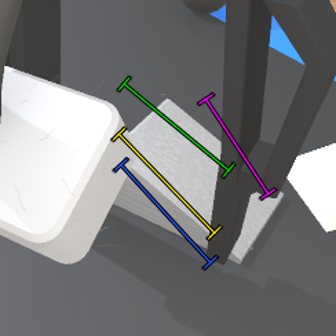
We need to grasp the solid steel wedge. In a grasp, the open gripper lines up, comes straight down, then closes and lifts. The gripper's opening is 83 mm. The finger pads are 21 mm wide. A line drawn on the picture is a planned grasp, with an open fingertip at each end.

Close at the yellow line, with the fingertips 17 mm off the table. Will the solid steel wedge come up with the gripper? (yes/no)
no
